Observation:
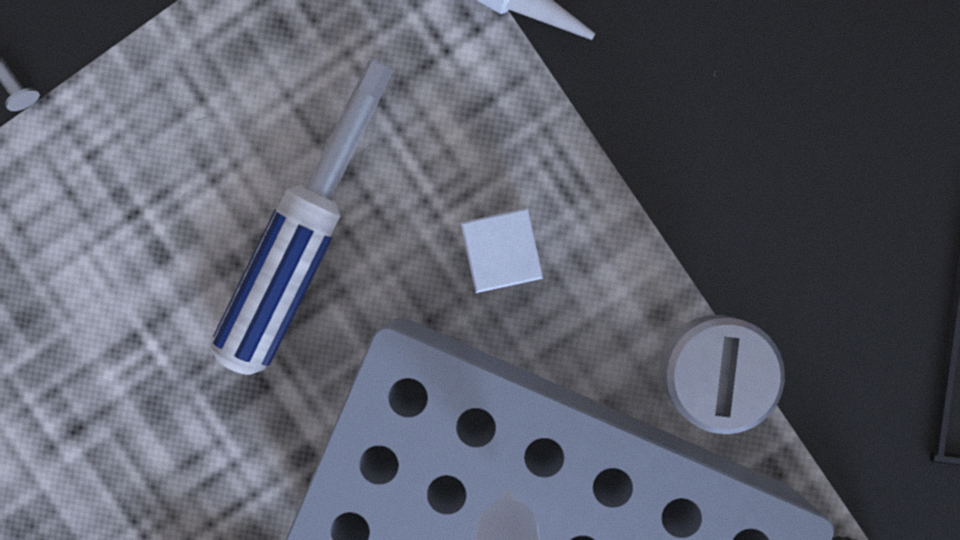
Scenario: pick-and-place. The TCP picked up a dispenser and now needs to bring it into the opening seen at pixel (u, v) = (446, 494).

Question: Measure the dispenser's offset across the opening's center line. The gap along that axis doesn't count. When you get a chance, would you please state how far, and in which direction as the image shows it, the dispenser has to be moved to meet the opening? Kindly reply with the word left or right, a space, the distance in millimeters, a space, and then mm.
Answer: left 16.6 mm
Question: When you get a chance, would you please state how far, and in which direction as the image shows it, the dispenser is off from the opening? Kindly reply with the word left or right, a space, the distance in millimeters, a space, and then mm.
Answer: right 16.6 mm
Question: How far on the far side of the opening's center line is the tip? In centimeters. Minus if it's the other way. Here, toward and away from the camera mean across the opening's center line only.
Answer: -0.51
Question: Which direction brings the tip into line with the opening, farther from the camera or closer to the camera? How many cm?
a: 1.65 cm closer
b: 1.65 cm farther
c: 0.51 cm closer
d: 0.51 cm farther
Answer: d
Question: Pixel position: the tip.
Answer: (508, 493)
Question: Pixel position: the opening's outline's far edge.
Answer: (443, 514)
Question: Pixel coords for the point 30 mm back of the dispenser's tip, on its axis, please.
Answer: (507, 533)
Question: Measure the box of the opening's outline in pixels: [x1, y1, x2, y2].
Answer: [426, 475, 466, 514]
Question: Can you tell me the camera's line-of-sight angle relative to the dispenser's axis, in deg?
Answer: 17 deg
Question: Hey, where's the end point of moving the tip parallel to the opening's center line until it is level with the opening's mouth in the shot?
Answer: (508, 485)
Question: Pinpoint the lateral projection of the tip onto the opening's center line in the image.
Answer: (444, 502)
